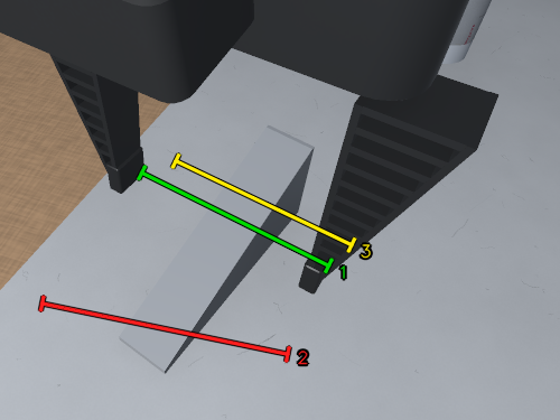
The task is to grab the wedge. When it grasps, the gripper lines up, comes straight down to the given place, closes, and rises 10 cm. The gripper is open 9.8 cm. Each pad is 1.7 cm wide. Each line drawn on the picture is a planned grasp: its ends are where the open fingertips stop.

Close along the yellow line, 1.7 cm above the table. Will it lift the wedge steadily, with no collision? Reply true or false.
true
